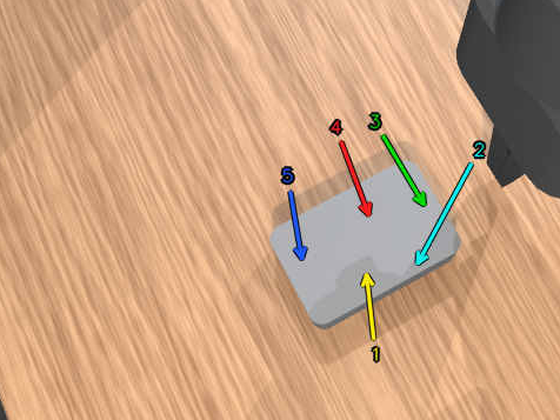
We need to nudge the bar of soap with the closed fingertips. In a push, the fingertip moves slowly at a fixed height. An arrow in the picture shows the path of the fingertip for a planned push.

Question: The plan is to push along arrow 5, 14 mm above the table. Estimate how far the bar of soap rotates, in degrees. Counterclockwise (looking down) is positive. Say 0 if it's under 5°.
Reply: 27

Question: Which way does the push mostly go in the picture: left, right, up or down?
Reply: down

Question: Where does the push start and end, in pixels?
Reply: From [290, 192] to [301, 258]
